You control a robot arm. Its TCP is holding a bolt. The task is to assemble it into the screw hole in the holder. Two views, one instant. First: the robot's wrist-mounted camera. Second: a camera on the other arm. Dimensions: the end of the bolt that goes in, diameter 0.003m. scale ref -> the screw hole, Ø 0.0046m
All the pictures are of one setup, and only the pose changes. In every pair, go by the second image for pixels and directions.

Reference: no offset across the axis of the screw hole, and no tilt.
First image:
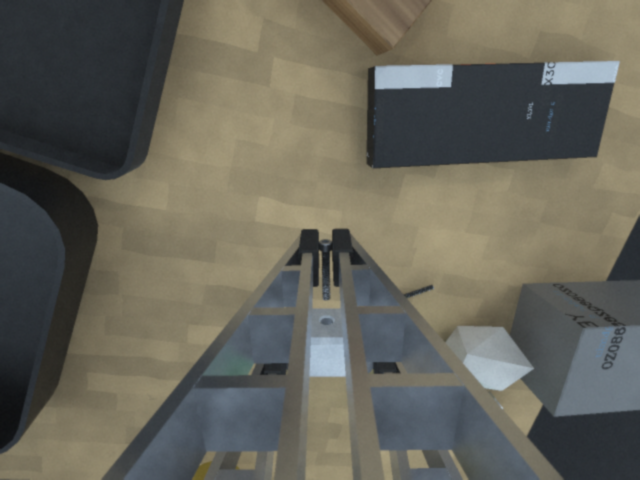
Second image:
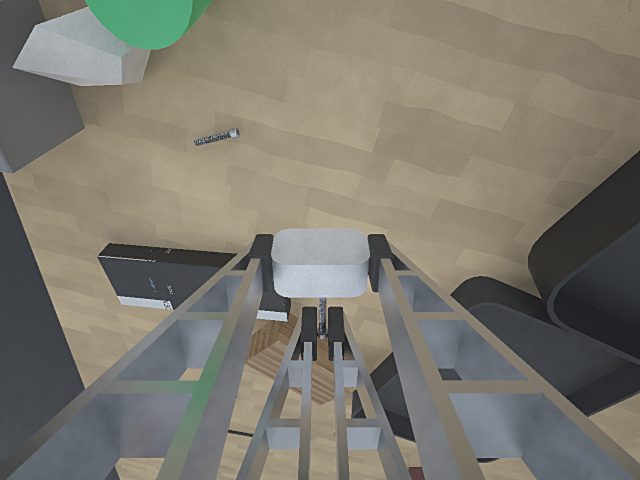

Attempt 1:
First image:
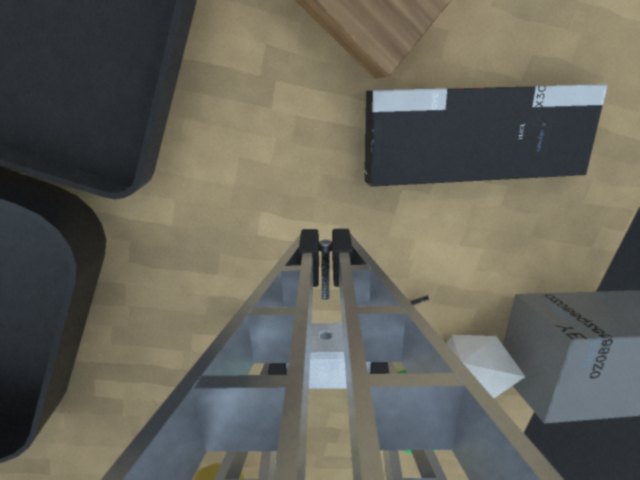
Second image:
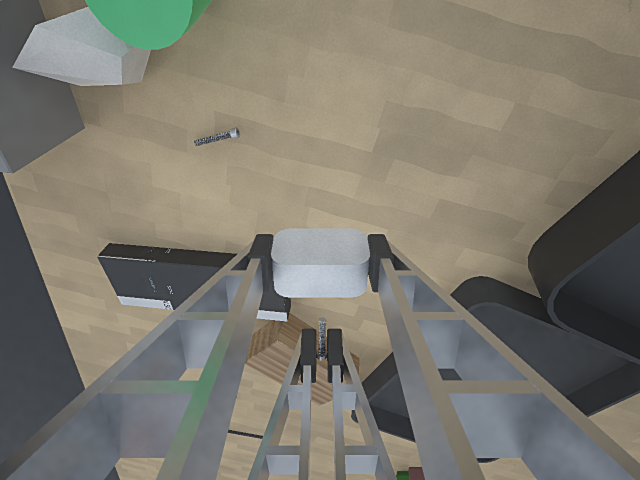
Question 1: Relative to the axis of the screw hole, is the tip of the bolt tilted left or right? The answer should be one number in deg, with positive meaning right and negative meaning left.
1
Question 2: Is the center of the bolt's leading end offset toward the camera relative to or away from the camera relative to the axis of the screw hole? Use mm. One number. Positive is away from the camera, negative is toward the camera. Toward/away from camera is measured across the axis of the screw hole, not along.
-3
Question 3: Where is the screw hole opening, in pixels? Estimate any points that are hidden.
(322, 278)
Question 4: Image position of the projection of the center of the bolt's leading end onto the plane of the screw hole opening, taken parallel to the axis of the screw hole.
(322, 284)
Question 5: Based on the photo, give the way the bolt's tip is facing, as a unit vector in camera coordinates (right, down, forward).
[0.01, -0.82, -0.57]

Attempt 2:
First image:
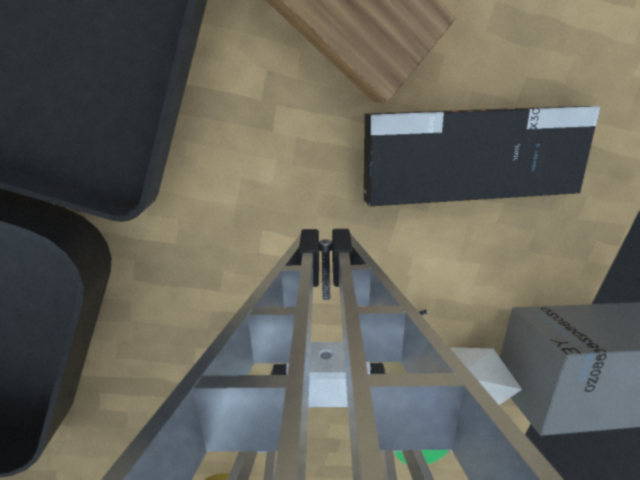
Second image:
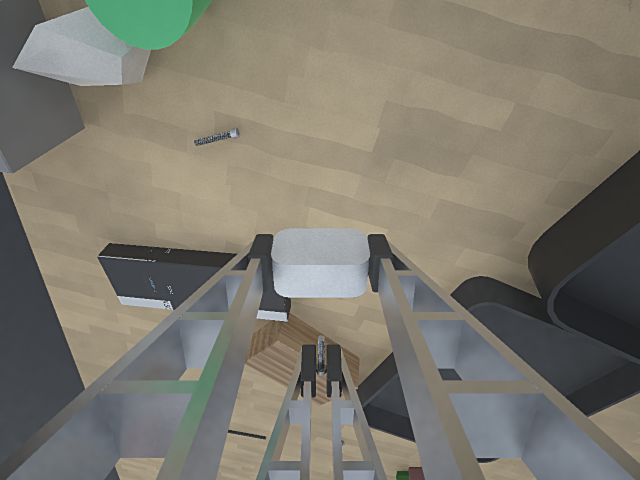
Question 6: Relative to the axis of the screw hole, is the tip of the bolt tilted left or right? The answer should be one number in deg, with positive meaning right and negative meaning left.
0
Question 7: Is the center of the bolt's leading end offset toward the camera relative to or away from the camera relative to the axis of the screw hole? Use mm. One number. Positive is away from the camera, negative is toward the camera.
-4
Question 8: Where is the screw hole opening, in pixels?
(322, 278)
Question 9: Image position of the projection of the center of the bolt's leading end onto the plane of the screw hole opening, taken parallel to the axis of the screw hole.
(321, 285)
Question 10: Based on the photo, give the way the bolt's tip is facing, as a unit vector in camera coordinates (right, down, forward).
[0.00, -0.81, -0.58]

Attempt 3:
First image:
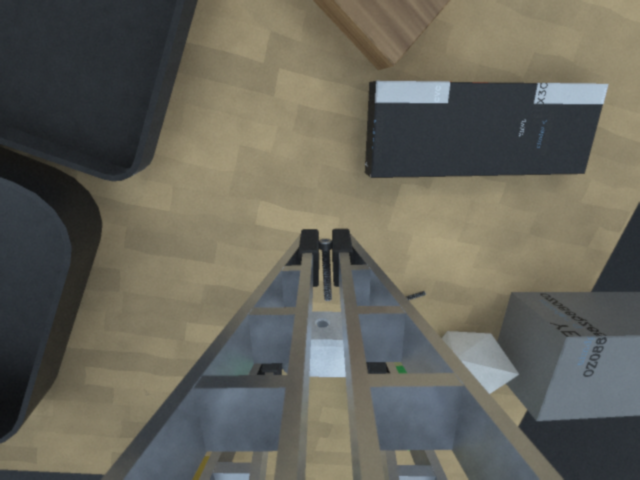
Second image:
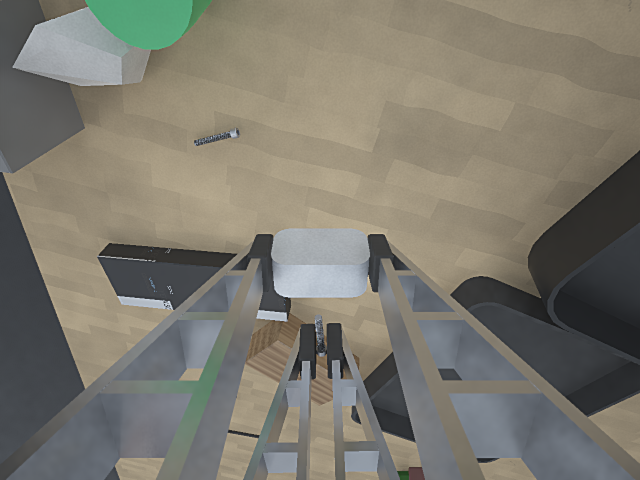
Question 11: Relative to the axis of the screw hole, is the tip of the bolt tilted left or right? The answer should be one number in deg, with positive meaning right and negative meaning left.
-4
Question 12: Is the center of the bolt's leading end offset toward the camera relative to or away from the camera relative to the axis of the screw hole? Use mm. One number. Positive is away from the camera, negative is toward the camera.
-6
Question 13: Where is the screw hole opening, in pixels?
(322, 278)
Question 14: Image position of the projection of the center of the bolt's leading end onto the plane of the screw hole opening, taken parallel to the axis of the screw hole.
(318, 289)
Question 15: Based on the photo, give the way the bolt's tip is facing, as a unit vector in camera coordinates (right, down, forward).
[-0.06, -0.78, -0.62]
